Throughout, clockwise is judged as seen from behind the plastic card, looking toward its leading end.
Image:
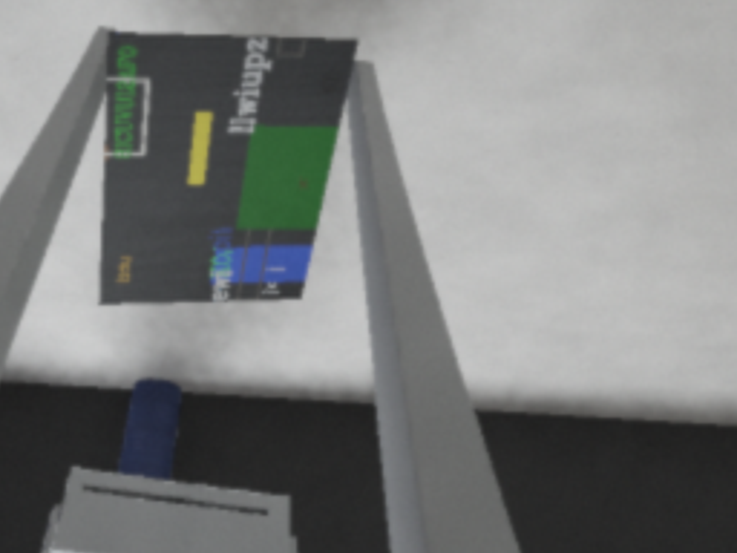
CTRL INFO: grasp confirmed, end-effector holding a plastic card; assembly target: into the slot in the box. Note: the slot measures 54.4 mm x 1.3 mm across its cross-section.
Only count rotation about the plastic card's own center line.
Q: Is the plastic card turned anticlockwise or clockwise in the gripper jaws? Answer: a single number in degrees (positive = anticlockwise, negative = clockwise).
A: 10

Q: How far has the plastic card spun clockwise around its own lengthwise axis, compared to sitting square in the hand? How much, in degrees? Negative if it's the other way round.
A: -10
